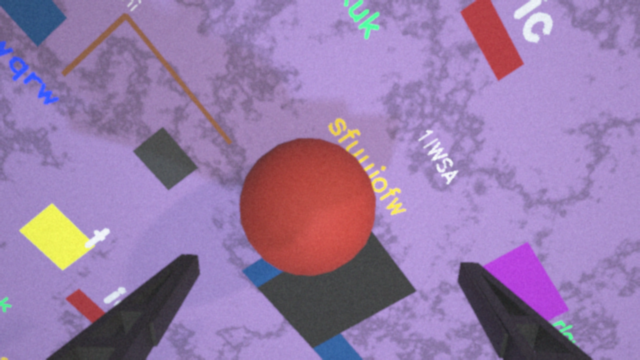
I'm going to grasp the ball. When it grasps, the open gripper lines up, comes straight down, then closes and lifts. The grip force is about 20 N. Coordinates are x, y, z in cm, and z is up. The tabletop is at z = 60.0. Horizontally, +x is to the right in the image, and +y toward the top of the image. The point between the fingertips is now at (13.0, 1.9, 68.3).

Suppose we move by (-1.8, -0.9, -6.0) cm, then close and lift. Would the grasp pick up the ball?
Yes.

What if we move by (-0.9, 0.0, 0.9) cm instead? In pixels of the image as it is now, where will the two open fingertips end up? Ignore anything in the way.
(161, 278) and (438, 287)

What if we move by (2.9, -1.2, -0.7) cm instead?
(286, 281) and (528, 288)

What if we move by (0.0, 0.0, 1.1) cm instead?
(187, 283) and (470, 292)
